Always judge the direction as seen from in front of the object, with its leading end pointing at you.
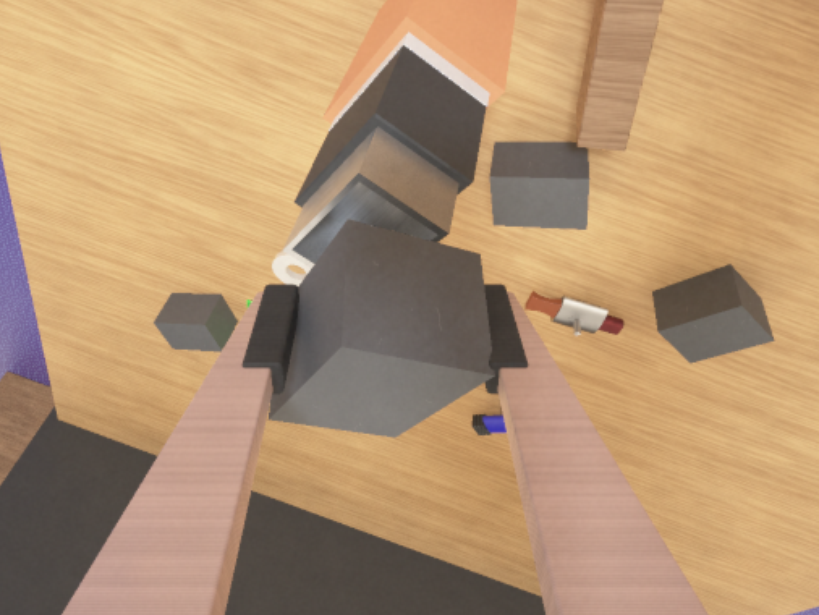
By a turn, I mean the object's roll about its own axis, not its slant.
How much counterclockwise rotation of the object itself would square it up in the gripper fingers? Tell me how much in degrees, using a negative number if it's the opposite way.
-25
